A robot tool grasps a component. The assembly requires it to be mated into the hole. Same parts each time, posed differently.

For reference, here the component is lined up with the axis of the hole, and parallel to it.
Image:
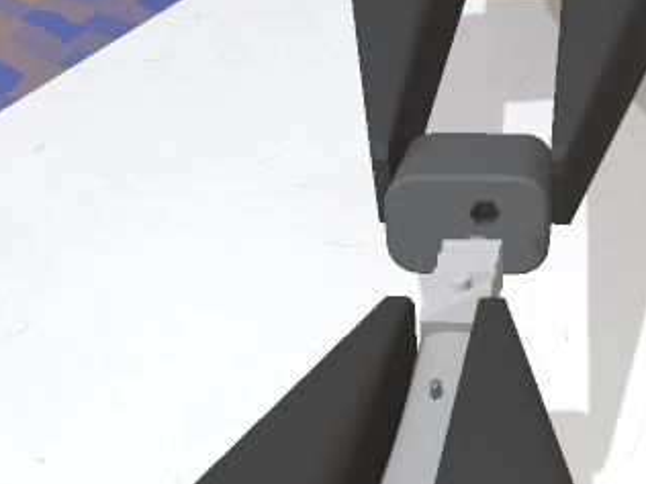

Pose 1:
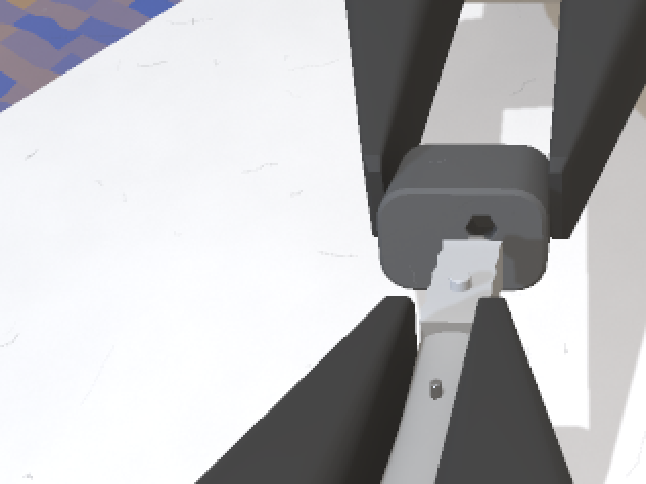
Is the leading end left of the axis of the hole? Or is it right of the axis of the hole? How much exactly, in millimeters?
0.0 mm
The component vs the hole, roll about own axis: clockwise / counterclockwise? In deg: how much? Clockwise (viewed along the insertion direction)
0°
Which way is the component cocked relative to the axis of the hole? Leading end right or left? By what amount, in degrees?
0°
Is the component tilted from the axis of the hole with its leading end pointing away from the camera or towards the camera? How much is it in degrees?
0°
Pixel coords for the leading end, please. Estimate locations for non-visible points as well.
[477, 246]
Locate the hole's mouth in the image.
[481, 229]
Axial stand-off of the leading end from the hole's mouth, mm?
4.6 mm

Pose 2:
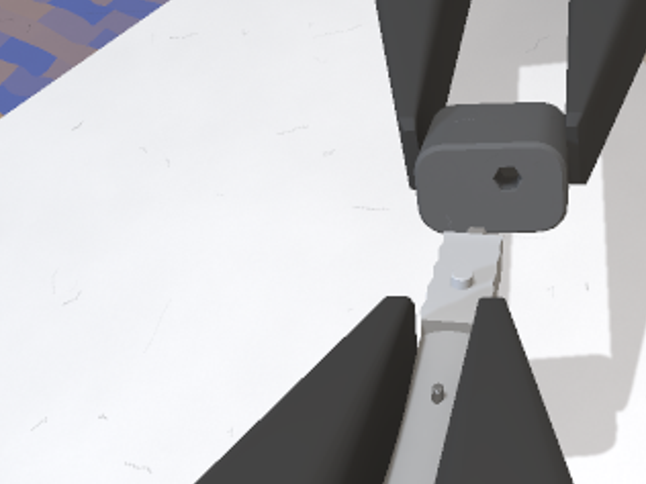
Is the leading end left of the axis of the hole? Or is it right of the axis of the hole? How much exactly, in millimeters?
left, 2.6 mm
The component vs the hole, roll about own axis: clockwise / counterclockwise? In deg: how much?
clockwise, 7°
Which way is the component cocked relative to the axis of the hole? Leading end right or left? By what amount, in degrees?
0°
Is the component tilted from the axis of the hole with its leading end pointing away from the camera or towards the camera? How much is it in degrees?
0°
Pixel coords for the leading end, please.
[476, 237]
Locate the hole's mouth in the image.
[507, 179]
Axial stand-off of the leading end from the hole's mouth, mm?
21.0 mm

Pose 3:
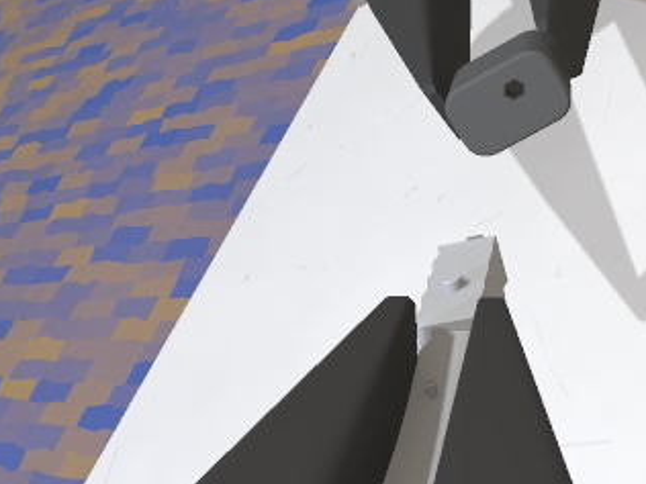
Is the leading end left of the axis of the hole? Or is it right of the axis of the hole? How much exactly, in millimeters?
left, 1.8 mm
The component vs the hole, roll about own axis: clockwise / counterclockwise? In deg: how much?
clockwise, 17°
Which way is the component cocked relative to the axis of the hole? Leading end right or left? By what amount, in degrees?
right, 2°
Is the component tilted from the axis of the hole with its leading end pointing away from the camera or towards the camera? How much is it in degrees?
towards, 1°
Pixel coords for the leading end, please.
[477, 246]
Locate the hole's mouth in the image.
[514, 90]
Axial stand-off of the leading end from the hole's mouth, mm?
61.0 mm

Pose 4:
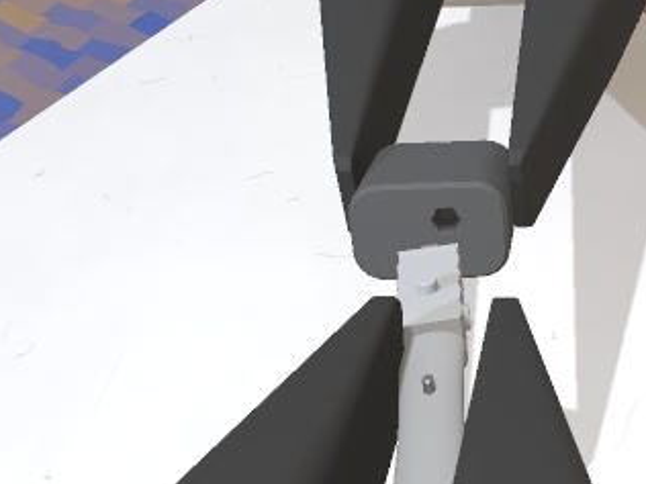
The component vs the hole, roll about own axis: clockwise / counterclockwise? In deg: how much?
counterclockwise, 2°
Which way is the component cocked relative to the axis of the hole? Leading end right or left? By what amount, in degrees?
left, 8°
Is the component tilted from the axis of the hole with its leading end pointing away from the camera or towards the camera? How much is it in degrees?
away, 6°
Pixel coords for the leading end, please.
[431, 255]
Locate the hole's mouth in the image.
[446, 220]
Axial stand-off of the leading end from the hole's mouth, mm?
13.4 mm

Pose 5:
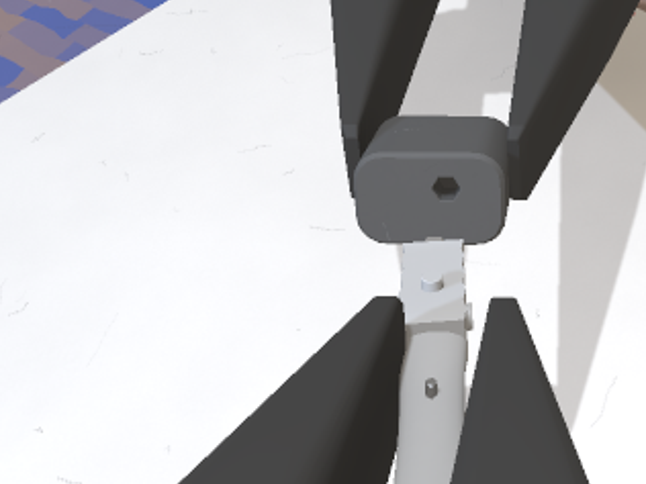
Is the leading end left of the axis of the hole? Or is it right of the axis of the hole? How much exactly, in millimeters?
right, 1.1 mm
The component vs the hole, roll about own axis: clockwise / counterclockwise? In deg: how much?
0°
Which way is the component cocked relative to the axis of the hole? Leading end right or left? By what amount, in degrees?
left, 8°
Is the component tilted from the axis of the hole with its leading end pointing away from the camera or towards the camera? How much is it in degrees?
away, 3°
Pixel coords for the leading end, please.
[434, 247]
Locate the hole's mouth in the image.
[446, 189]
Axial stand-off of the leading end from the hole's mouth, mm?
21.3 mm

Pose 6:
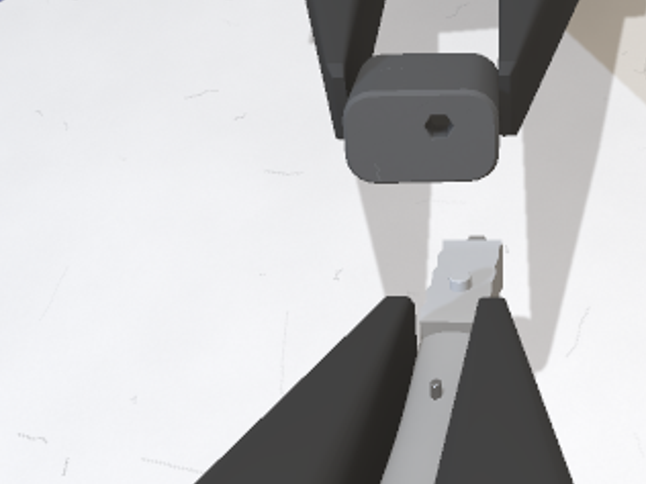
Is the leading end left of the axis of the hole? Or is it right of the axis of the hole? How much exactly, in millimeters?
right, 7.2 mm
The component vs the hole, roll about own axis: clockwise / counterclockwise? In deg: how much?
0°
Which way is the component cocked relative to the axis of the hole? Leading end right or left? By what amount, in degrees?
right, 5°
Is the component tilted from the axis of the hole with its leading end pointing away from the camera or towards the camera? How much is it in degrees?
away, 3°
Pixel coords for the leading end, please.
[477, 246]
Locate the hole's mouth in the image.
[438, 126]
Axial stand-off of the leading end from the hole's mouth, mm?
22.6 mm

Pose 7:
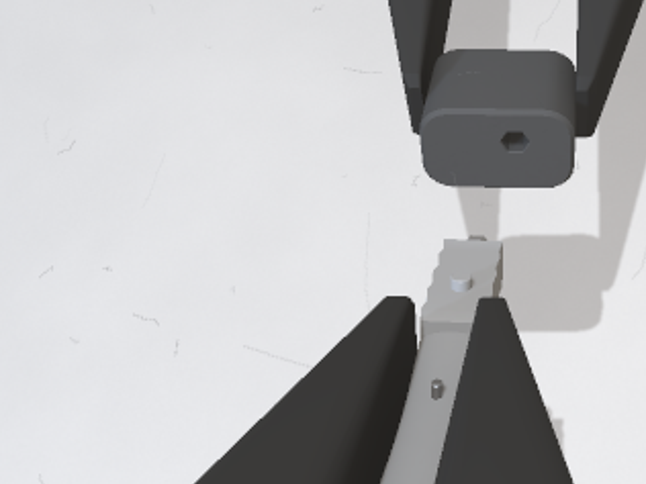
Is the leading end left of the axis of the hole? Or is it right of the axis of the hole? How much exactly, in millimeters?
left, 3.5 mm
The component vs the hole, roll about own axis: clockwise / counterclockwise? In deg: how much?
clockwise, 1°
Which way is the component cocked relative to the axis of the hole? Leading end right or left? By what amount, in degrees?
right, 3°
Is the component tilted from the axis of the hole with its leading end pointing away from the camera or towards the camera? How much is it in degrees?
away, 17°
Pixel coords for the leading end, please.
[477, 246]
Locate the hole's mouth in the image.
[515, 142]
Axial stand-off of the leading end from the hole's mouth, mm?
21.2 mm
